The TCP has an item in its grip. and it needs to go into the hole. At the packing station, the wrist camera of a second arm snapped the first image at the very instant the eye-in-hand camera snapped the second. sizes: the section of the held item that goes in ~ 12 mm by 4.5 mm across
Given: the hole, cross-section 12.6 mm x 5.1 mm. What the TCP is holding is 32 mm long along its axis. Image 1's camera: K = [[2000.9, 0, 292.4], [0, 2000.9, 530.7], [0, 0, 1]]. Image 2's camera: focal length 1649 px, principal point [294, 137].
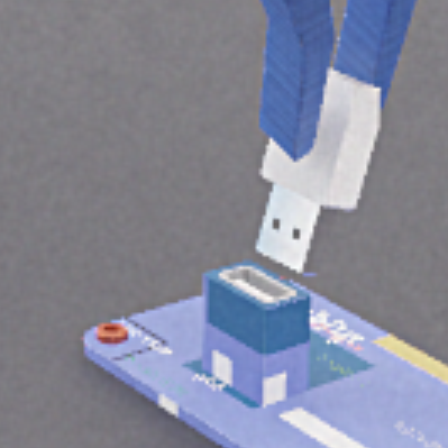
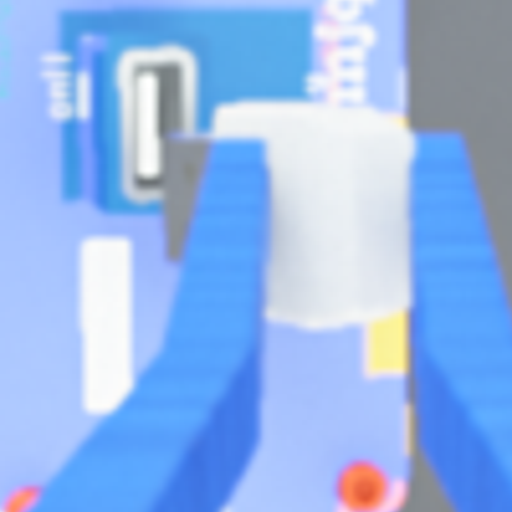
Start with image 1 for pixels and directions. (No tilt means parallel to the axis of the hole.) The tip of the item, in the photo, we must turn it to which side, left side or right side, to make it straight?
right
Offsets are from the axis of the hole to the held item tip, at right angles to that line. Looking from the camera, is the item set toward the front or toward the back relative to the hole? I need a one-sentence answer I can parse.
It is set toward the front.
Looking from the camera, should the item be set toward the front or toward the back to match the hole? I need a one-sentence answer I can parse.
It should be set toward the back.
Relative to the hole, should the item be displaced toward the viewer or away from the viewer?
Away from the viewer
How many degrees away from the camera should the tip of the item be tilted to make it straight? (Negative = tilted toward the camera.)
12°
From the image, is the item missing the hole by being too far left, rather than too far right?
No
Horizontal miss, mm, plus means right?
4.9 mm
